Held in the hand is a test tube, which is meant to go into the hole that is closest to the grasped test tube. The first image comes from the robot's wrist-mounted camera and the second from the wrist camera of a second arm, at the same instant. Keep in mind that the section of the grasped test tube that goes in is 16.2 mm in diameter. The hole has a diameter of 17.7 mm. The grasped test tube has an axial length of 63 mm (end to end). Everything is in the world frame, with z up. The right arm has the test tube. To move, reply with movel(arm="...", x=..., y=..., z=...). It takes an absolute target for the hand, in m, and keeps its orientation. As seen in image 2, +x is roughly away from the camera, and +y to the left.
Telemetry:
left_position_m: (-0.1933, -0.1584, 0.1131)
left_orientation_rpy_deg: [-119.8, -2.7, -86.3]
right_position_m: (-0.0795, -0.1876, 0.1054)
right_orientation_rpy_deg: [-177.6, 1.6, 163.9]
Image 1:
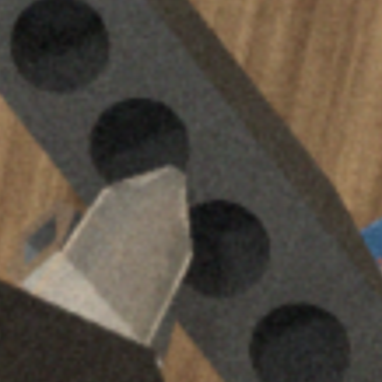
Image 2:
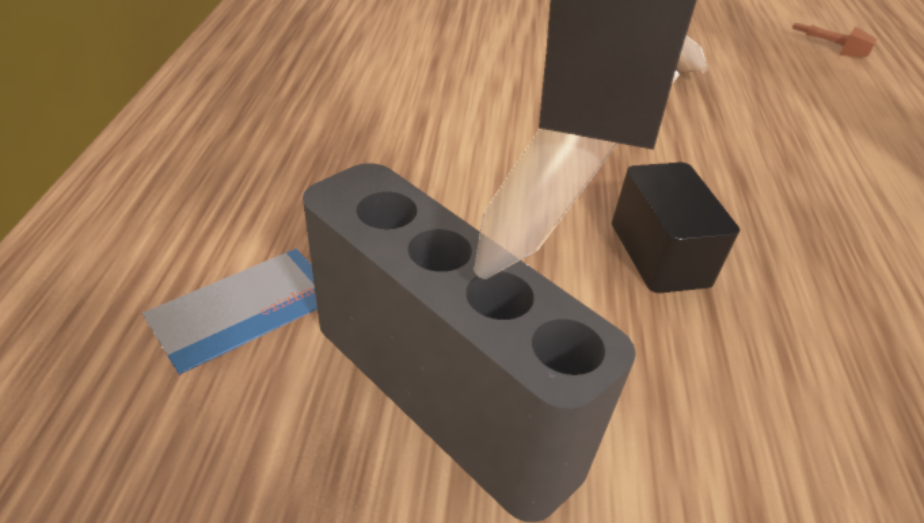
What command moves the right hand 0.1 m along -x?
movel(arm="right", x=-0.1795, y=-0.1876, z=0.1054)
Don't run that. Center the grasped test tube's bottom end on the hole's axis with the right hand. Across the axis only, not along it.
movel(arm="right", x=-0.0812, y=-0.1931, z=0.1054)
